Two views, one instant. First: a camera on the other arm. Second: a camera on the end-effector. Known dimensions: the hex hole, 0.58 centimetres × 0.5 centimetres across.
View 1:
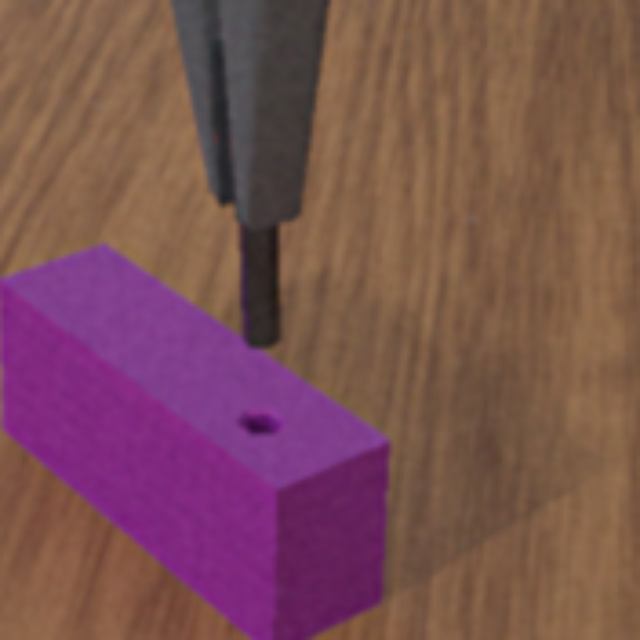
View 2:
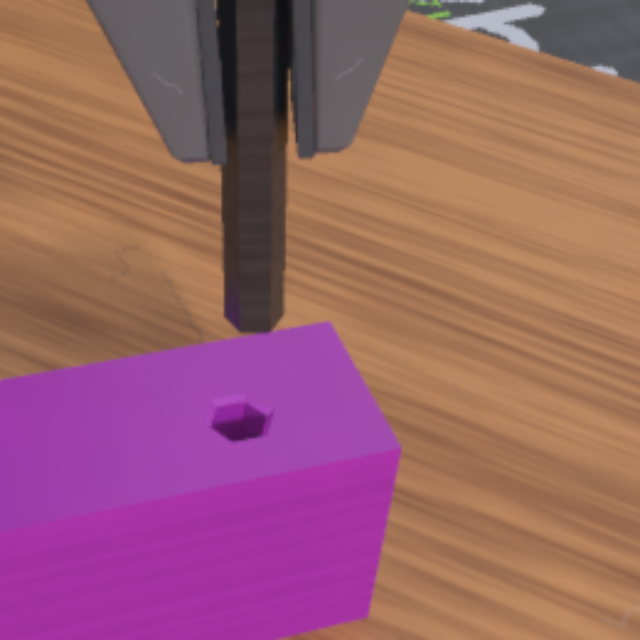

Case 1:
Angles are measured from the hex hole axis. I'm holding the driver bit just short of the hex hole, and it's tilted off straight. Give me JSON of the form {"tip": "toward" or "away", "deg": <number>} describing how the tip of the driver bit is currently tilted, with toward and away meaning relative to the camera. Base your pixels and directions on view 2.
{"tip": "away", "deg": 2}
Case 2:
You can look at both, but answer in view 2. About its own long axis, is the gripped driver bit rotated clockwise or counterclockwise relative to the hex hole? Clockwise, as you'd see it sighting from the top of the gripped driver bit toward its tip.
Clockwise
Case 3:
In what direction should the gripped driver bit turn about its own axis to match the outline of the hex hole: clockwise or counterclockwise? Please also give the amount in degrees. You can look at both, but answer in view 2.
Counterclockwise, 16°
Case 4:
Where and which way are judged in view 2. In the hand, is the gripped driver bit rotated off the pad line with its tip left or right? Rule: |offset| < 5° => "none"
none
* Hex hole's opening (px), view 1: (261, 421)
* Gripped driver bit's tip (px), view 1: (261, 342)
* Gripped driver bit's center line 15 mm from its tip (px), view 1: (259, 239)
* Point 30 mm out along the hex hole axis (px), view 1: (266, 224)
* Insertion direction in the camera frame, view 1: [-0.02, 0.92, 0.40]
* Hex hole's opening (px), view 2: (239, 417)
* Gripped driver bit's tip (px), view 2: (254, 318)
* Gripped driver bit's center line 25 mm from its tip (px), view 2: (253, 68)
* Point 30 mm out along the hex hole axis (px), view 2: (259, 148)
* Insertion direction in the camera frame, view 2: [-0.07, 0.65, 0.75]
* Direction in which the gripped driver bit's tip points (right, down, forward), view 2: [-0.01, 0.63, 0.77]
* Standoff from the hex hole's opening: 12.8 mm
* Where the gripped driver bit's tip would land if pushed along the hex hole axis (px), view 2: (246, 421)
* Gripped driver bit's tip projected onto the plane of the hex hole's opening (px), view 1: (259, 424)
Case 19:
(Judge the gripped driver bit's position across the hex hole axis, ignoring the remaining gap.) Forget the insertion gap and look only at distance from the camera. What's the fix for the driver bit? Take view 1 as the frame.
Move it away from the camera.
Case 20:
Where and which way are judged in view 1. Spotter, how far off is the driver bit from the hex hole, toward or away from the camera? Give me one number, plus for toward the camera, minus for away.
+0.8 mm
